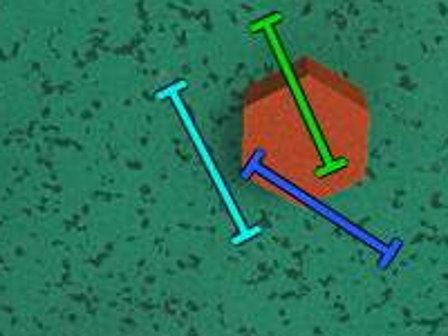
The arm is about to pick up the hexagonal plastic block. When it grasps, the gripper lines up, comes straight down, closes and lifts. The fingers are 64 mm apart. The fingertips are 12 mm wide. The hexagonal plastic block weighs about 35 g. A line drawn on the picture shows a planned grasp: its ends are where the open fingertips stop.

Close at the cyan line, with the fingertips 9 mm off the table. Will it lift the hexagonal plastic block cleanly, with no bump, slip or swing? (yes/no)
no
